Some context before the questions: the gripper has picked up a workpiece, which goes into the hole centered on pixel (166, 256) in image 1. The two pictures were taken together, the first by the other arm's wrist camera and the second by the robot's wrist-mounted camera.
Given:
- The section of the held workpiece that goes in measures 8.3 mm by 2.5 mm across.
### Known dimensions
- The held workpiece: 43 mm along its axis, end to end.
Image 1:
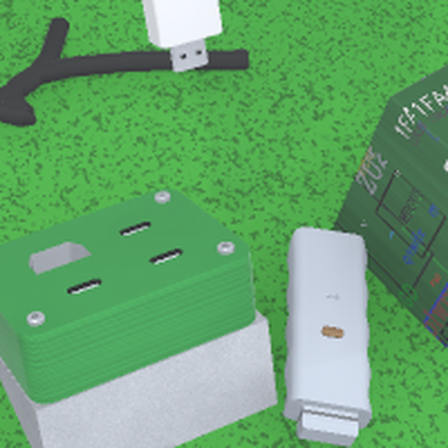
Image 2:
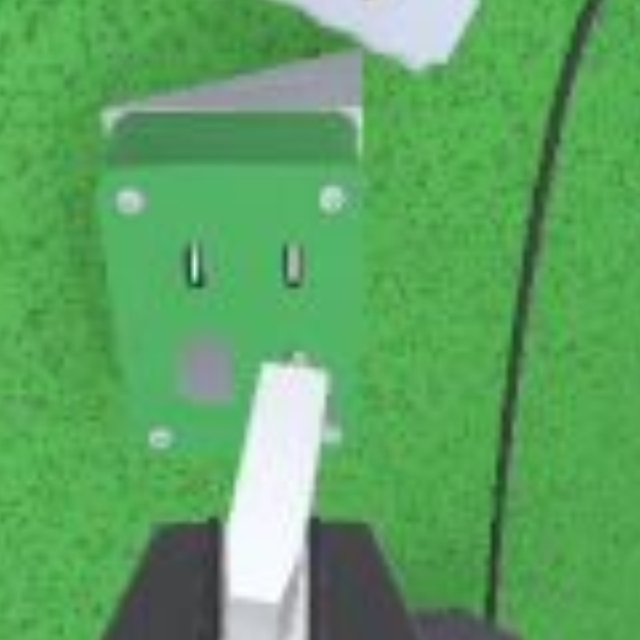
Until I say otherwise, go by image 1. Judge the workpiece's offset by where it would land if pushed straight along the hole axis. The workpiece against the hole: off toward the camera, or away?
away
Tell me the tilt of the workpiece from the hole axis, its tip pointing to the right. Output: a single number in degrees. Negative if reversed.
3
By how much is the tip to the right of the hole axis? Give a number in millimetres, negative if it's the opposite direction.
11.1
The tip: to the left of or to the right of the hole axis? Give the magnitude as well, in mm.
right, 11.1 mm
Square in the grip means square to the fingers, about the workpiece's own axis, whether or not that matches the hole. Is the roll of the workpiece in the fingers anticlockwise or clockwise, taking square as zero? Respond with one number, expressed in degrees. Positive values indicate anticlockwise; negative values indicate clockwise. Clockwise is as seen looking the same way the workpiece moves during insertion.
-6
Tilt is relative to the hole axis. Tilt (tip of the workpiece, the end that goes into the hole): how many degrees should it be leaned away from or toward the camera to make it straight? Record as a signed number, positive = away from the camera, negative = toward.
6°
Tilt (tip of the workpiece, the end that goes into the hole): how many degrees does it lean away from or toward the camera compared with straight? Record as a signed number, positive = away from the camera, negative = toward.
-6°
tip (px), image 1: [191, 67]
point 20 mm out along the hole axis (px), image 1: [156, 183]
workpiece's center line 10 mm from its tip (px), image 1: [183, 25]
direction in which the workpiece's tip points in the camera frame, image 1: [0.21, 0.93, 0.30]
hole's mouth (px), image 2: [292, 265]
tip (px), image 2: [297, 376]
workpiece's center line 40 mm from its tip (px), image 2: [255, 605]
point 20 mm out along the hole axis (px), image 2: [293, 335]
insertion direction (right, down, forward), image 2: [-0.02, -0.68, 0.73]
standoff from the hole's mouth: 46.0 mm
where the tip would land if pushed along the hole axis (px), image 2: [294, 200]
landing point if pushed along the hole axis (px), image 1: [210, 240]
